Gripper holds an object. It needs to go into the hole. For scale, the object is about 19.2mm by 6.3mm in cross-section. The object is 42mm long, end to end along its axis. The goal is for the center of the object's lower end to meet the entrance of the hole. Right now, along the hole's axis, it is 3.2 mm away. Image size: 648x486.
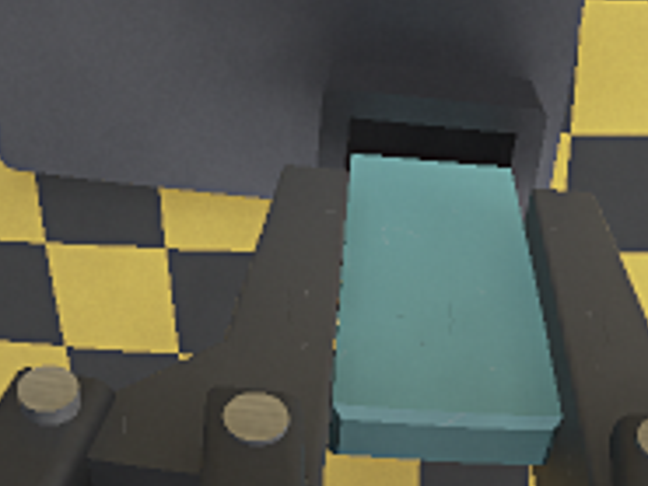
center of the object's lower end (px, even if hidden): (428, 179)
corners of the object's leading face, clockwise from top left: (358, 156), (502, 169), (496, 201), (355, 188)
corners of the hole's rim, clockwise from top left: (349, 117), (516, 133), (507, 189), (344, 174)
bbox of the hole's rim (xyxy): [344, 117, 516, 189]
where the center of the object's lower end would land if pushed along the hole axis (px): (427, 168)
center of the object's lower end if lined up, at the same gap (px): (431, 165)
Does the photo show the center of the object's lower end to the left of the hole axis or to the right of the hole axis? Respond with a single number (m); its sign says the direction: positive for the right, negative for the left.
-0.0005
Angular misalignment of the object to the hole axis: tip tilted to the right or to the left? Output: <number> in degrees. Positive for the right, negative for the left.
1
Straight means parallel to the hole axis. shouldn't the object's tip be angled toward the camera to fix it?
no
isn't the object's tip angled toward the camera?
yes
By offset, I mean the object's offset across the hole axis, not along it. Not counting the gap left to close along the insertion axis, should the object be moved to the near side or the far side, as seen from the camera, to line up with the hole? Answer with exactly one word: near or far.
near
